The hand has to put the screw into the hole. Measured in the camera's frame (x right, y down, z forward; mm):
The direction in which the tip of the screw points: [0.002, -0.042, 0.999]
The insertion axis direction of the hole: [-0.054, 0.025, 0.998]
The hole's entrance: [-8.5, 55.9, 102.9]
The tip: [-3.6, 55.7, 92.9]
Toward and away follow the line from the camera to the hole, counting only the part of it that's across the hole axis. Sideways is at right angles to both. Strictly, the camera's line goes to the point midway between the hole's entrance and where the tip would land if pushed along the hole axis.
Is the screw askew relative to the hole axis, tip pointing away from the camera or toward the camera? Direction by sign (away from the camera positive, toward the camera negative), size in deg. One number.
-3.9
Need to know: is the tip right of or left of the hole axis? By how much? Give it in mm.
Right, 4 mm
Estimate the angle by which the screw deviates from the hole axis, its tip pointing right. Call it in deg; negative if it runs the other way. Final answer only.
3.2
